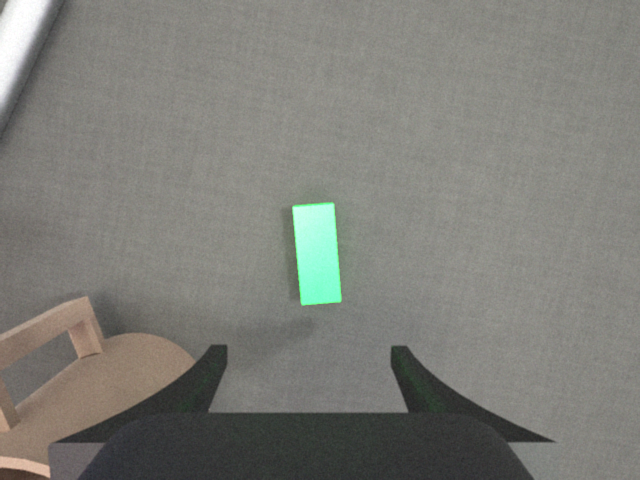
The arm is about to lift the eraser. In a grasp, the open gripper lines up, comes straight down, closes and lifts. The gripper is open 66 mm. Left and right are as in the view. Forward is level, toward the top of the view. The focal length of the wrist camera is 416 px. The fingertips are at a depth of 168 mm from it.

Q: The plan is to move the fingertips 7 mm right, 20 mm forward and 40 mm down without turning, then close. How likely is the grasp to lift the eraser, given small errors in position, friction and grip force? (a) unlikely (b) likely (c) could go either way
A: a
